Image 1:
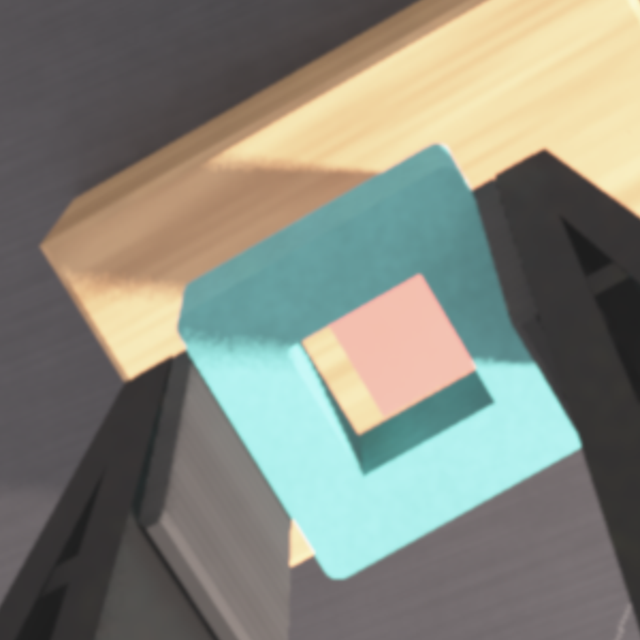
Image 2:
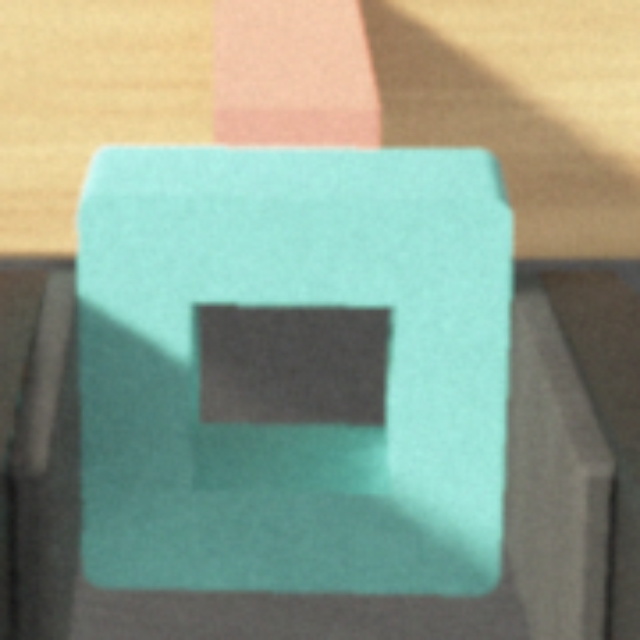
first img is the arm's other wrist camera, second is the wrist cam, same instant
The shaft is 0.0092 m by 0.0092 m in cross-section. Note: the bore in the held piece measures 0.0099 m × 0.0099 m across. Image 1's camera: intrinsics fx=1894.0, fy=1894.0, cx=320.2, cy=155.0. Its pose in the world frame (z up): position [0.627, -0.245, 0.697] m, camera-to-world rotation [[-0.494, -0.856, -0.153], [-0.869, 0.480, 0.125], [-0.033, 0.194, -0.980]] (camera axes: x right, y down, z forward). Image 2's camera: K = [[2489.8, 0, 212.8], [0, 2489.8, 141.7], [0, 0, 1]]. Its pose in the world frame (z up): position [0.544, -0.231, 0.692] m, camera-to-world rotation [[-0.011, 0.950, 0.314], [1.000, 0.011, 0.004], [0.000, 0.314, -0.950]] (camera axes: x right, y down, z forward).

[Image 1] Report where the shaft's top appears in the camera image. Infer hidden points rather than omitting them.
(406, 338)

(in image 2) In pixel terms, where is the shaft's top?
(295, 187)

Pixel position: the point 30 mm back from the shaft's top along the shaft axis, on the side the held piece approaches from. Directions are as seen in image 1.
(411, 483)

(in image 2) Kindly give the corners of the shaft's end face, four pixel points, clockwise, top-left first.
(213, 109), (379, 109), (375, 263), (213, 263)

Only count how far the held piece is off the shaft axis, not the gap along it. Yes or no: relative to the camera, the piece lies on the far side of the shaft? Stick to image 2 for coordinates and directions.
Yes

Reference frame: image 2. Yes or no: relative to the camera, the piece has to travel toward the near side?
Yes

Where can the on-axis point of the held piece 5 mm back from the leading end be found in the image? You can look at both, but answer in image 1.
(388, 361)

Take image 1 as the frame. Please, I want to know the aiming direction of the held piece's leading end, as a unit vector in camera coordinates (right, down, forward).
[-0.02, -0.19, 0.98]

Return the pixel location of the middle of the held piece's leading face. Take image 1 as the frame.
(384, 339)

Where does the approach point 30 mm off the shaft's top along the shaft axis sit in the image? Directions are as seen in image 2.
(316, 408)

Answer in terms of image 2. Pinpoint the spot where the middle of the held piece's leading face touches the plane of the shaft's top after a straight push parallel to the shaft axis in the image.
(287, 252)

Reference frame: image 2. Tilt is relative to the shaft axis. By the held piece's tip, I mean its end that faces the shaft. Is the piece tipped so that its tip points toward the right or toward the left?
Its tip points toward the right.

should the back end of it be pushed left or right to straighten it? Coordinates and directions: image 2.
right

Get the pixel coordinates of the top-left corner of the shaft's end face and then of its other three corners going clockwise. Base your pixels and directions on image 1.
(322, 316), (428, 257), (489, 360), (383, 417)

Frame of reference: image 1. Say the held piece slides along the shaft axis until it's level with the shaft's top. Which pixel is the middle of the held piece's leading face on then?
(384, 292)

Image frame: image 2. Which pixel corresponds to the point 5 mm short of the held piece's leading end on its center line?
(292, 373)

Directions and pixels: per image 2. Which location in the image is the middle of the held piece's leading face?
(294, 336)
